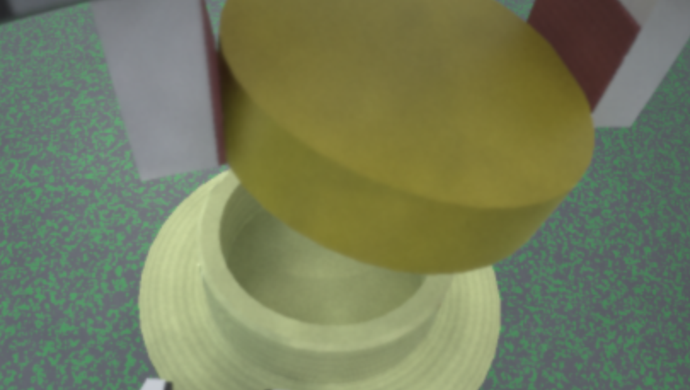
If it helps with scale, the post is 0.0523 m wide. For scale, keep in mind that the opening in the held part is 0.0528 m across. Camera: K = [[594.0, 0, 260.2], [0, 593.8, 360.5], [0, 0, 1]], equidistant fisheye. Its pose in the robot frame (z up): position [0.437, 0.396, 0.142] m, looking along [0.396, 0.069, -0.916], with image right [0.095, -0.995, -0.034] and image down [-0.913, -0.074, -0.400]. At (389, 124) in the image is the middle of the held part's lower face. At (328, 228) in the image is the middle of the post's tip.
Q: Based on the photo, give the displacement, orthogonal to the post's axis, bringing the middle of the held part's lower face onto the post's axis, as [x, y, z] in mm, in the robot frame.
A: [-0.9, 8.1, 0.0]
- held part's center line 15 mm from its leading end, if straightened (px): (402, 50)

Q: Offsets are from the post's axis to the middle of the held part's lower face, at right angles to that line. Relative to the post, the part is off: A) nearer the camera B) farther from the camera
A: B

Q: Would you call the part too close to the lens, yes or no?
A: No

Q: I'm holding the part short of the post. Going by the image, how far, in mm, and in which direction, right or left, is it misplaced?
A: 7.9 mm, right

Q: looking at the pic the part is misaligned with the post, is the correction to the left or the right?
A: to the left

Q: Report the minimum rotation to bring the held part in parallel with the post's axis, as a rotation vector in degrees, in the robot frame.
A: [-10, 0, 0]

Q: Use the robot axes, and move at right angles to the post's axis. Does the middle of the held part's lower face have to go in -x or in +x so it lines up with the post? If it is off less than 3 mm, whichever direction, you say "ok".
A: ok
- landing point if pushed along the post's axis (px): (369, 228)

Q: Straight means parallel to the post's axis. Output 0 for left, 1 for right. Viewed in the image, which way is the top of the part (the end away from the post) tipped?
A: 1

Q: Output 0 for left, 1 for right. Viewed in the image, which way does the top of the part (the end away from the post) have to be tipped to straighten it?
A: 0
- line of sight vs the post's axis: 37°
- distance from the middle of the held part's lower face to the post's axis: 8.1 mm
